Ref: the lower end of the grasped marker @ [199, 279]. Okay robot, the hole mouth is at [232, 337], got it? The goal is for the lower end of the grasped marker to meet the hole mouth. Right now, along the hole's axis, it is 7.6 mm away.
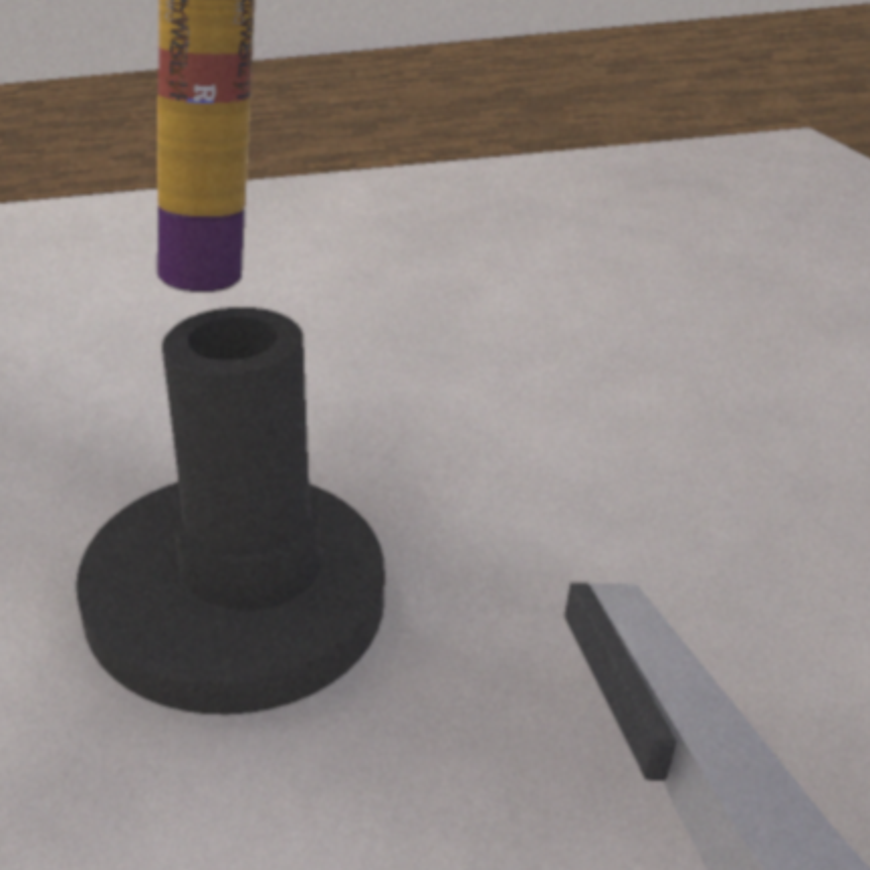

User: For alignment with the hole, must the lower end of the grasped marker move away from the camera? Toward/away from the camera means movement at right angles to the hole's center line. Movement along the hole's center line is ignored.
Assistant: No

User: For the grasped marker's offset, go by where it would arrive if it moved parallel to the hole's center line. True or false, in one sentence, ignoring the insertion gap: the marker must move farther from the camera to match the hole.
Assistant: False, it must not move farther from the camera.

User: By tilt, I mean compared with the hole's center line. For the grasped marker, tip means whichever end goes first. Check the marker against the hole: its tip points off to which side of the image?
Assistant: Left

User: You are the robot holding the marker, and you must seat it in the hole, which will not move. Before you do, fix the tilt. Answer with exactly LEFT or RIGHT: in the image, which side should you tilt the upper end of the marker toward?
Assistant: LEFT

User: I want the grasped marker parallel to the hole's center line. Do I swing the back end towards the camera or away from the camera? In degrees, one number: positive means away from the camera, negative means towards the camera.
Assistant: -5

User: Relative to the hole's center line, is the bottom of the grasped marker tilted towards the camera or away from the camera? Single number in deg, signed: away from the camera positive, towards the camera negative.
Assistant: -5
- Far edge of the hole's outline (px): [229, 317]
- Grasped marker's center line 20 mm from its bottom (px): [202, 175]
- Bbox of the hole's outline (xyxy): [187, 317, 277, 360]
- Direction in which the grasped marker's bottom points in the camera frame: [-0.04, 0.90, 0.44]
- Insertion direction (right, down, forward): [0.08, 0.85, 0.52]
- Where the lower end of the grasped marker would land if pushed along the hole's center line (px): [203, 315]
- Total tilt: 8 degrees
